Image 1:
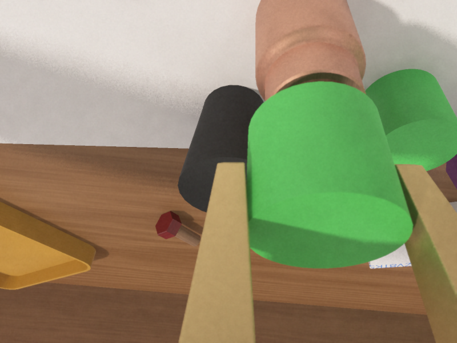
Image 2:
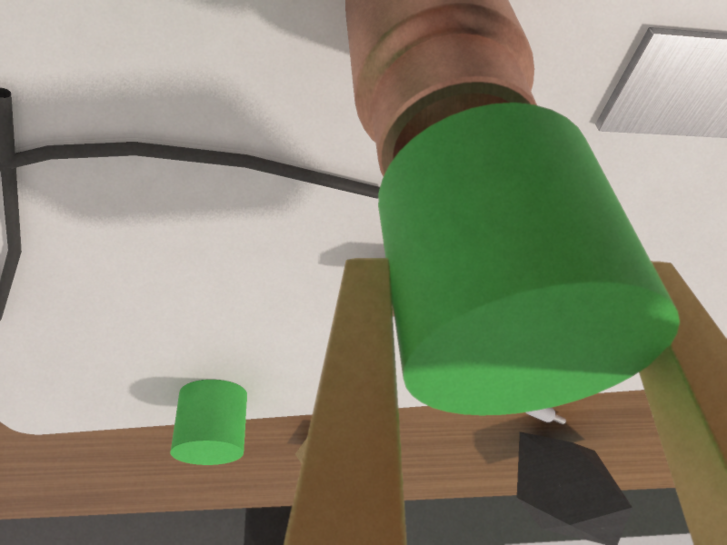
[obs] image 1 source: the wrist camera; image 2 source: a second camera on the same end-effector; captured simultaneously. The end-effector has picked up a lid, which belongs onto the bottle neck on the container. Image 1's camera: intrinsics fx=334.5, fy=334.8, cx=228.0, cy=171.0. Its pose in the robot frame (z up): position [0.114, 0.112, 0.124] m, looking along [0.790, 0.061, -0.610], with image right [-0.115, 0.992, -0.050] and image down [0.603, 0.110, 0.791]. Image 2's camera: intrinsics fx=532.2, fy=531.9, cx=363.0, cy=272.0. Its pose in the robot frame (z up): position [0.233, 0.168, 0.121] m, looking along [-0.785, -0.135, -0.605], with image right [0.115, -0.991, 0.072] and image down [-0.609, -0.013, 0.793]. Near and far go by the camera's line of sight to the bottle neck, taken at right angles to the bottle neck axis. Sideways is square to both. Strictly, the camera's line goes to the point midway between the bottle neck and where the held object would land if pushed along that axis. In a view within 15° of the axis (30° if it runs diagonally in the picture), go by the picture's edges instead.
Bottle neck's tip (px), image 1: [315, 112]
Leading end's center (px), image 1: [311, 132]
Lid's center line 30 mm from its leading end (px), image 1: [323, 234]
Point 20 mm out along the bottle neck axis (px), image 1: [323, 167]
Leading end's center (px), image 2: [482, 191]
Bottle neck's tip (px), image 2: [460, 152]
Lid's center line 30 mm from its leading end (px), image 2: [534, 356]
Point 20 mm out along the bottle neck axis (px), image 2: [484, 241]
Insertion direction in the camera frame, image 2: [-0.07, -0.79, 0.60]
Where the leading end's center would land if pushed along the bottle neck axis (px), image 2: [471, 155]
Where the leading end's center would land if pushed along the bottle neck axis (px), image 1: [308, 110]
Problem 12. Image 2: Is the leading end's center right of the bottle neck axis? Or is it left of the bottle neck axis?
Right
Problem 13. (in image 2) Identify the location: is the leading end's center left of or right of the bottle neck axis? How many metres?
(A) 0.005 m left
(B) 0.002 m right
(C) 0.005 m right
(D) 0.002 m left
B
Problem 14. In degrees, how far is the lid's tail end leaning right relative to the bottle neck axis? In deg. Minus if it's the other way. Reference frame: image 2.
1
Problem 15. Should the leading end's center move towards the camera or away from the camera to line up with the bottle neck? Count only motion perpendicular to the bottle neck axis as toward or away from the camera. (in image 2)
Towards
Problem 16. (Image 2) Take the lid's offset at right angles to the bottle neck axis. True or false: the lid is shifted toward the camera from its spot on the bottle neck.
False
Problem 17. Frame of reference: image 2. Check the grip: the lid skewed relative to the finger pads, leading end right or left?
Left
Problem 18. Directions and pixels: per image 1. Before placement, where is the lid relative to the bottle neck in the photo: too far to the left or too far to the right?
It's too far to the left.
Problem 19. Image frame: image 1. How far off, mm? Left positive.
2 mm
